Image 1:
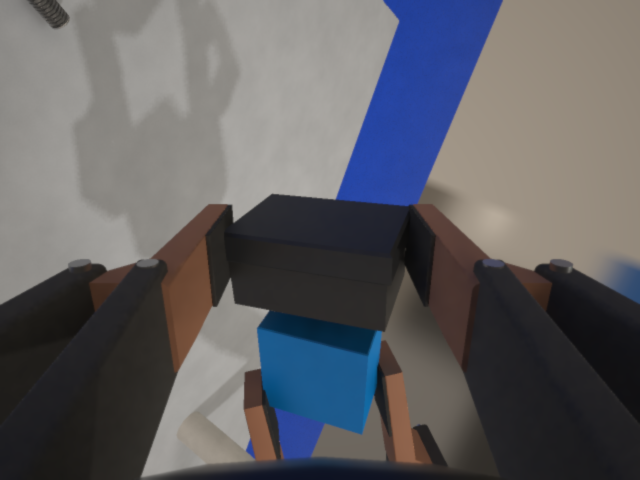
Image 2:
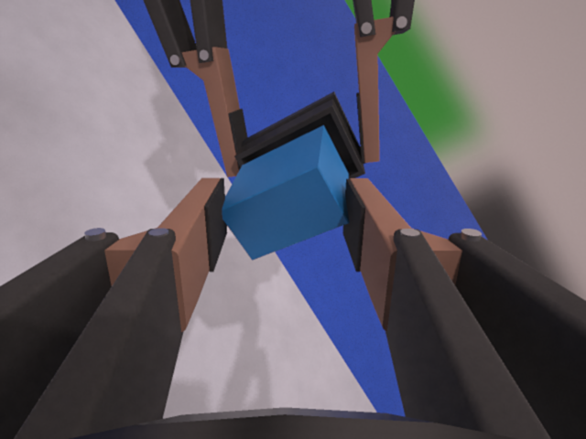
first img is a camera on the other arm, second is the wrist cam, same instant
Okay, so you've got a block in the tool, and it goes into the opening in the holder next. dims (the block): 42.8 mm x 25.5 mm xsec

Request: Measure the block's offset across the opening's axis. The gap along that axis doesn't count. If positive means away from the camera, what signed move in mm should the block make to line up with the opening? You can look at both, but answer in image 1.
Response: +2.3 mm
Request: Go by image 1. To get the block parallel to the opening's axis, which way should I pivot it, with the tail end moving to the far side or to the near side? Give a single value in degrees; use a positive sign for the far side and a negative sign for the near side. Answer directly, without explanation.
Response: -4
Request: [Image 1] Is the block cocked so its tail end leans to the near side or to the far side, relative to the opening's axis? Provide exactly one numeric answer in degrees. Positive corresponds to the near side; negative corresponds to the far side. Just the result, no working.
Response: -4
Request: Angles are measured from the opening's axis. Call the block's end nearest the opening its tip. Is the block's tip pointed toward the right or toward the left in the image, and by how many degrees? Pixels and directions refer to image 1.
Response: Toward the right, 2°
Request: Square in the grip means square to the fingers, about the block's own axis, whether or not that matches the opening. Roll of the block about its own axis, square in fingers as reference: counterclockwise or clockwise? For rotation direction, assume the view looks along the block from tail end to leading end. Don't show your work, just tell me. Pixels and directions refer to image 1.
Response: Counterclockwise
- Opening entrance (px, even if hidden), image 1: (323, 289)
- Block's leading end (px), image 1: (321, 318)
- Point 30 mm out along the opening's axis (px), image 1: (325, 351)
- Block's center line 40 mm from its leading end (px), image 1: (321, 389)
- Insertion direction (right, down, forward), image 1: [-0.03, -0.90, -0.44]
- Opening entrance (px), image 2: (299, 165)
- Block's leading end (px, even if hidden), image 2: (294, 168)
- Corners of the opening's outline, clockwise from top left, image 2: (241, 159), (330, 113), (358, 171), (272, 210)
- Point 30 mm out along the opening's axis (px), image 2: (294, 188)
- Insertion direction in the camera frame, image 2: [0.09, -0.46, 0.88]
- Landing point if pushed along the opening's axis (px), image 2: (296, 161)
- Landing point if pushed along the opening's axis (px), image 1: (320, 292)
